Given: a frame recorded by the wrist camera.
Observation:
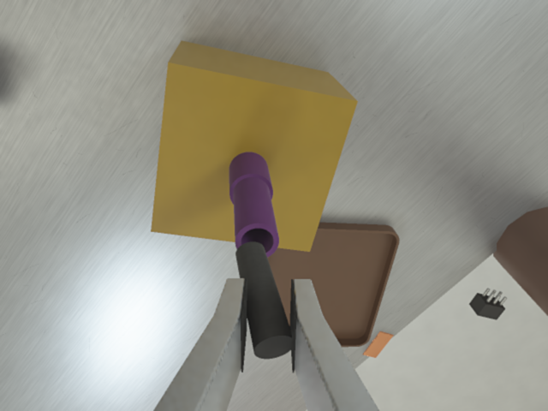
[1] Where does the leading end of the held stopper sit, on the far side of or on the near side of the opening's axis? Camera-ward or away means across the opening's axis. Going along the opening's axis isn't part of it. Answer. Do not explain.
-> near side
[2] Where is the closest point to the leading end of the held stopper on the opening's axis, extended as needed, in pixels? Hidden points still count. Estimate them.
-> [258, 253]
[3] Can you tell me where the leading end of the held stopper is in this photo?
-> [250, 252]
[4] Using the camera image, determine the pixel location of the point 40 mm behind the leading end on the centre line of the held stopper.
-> [270, 333]
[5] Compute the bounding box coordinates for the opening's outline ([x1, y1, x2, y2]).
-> [240, 228, 273, 255]
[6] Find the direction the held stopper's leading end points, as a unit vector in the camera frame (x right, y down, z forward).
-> [-0.23, -0.64, 0.73]
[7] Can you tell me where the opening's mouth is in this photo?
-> [257, 242]
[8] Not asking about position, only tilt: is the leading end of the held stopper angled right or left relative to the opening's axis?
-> left
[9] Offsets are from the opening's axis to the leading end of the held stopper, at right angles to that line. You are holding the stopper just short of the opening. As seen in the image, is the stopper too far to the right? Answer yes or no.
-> No
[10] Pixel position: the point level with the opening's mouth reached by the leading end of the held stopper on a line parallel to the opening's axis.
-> [248, 240]
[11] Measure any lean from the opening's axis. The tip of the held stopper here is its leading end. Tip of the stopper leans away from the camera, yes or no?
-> No
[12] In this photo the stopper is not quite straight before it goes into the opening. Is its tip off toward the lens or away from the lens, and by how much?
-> Toward the lens, 12°
